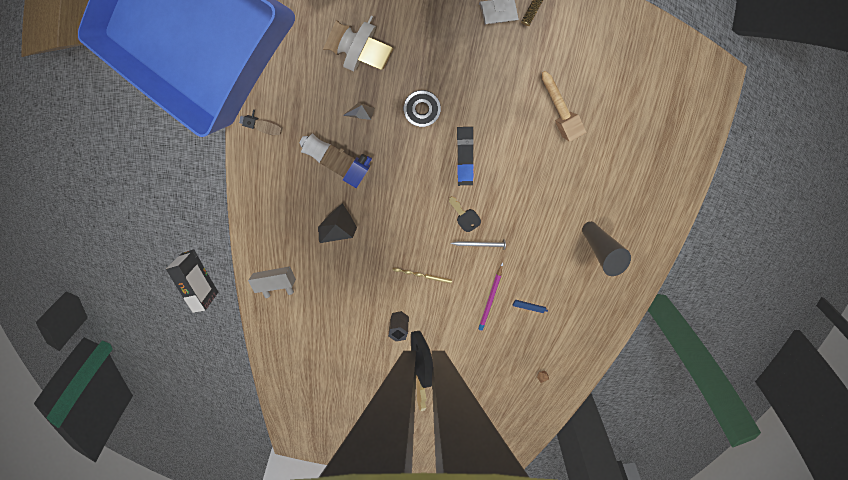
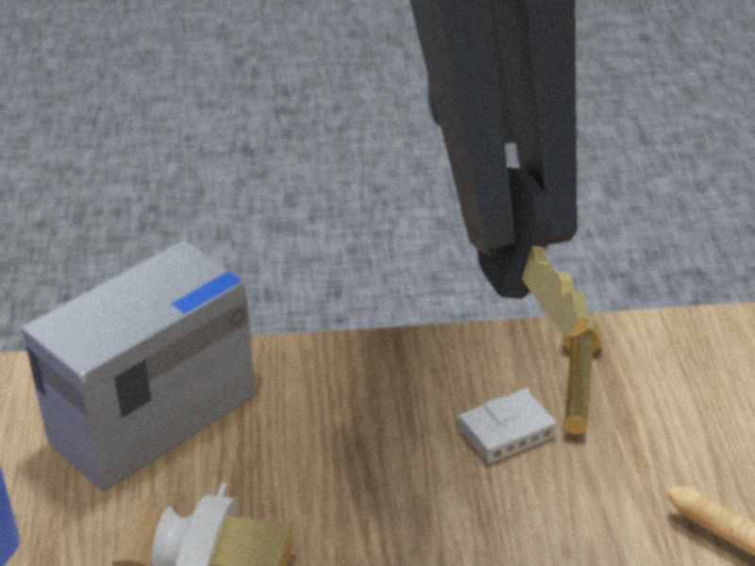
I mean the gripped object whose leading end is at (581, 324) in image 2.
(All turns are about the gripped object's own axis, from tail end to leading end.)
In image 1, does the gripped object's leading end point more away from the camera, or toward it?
away

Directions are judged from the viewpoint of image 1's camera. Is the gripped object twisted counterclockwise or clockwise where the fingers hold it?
counterclockwise

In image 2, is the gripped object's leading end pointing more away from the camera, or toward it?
toward
